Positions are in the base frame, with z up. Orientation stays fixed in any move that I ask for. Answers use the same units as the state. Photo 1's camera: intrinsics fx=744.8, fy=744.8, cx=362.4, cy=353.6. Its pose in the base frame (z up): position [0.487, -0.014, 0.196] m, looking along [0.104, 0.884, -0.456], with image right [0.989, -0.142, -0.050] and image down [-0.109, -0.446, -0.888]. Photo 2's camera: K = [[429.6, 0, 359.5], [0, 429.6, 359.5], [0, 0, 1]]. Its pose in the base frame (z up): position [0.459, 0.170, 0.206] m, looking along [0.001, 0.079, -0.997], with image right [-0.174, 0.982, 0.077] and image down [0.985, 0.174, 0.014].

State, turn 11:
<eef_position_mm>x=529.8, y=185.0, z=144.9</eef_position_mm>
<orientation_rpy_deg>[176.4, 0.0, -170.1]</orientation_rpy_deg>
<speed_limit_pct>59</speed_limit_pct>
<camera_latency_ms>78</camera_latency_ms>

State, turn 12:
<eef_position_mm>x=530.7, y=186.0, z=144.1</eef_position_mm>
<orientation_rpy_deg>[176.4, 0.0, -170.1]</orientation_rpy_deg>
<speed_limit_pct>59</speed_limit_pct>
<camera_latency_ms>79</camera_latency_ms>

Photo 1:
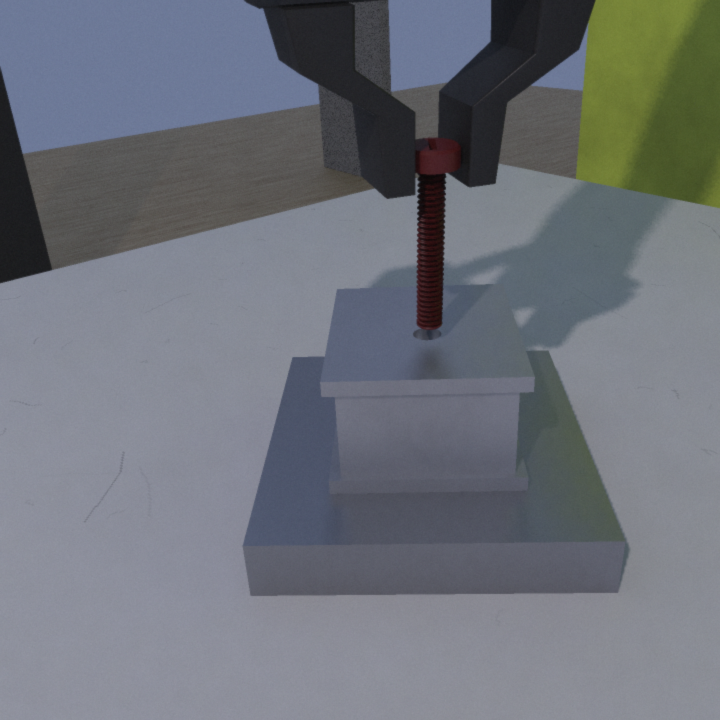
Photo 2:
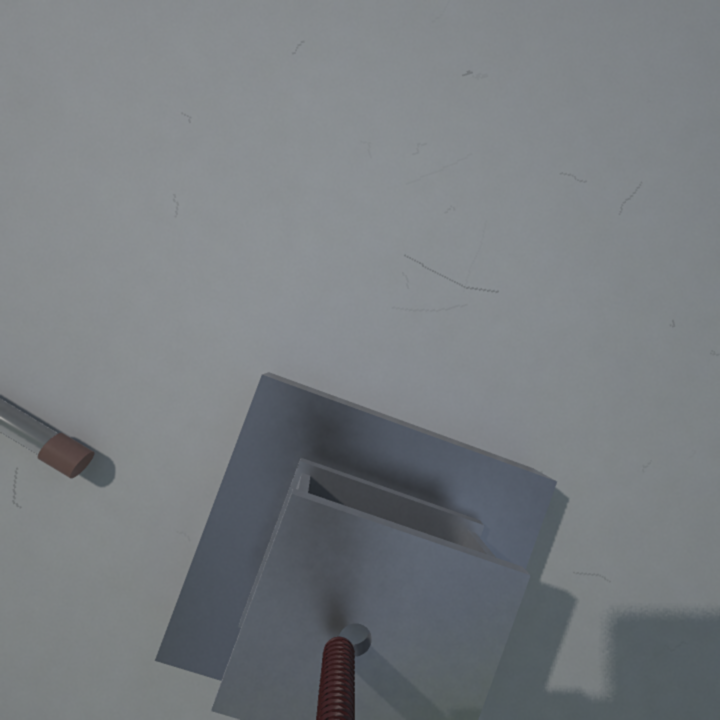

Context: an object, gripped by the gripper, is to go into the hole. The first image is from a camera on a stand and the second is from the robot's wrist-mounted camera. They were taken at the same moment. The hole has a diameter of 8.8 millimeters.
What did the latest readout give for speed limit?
59%

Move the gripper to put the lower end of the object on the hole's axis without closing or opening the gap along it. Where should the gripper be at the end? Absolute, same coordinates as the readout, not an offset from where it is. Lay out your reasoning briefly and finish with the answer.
Now at x=530.7, y=186.0, z=144.1
Move by x=0.3, y=4.5, z=0.0
x: 530.7 + 0.3 = 531.0
y: 186.0 + 4.5 = 190.5
z: 144.1 + 0.0 = 144.1
Final answer: x=531.0, y=190.5, z=144.1
